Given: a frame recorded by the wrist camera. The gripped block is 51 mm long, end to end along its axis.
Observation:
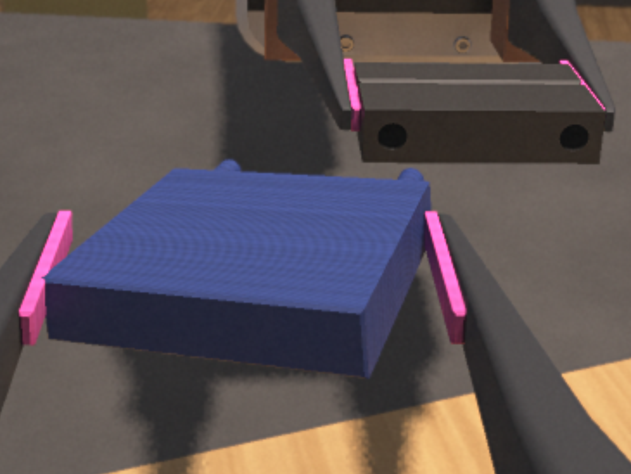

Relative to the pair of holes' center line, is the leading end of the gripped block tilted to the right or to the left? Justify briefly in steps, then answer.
Leading end at [319, 174]
50 mm back along its center line: [197, 322]
If it were straight, that would be at [338, 376]
The difference has a component of 121.9 px to the left
At about 7.94 px/mm, that's 121.9 / 7.94 = 15.4 mm
Its tail end leans asin(15.4 / 50) = 18° that way, so its leading end points to the right
Answer: Right

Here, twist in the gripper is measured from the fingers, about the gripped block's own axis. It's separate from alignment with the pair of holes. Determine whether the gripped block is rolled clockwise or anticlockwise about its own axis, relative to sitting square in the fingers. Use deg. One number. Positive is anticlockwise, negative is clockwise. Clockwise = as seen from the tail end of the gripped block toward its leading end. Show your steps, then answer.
Across its leading end, its midline runs from [221, 169] to [424, 179]
Square in the fingers, that would run from [220, 159] to [424, 190]
So it's rolled about 6° anticlockwise
Answer: 6

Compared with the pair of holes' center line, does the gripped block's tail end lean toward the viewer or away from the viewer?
Toward

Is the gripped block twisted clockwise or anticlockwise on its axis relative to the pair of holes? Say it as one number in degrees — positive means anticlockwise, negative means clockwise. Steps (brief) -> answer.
Across its leading end, its midline runs from [221, 169] to [424, 179]
Matched to the pair of holes, that would run from [220, 157] to [424, 192]
So it's rolled about 7° anticlockwise
Answer: 7

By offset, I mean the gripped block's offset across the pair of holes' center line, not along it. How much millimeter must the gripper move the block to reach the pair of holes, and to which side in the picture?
30.1 mm to the right

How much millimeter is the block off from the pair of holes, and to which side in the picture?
30.1 mm to the left
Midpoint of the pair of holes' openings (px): [483, 137]
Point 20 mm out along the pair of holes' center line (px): [510, 194]
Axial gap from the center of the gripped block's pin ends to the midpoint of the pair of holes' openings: 6.4 mm
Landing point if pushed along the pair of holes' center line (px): [317, 156]
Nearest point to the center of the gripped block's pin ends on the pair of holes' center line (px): [491, 154]
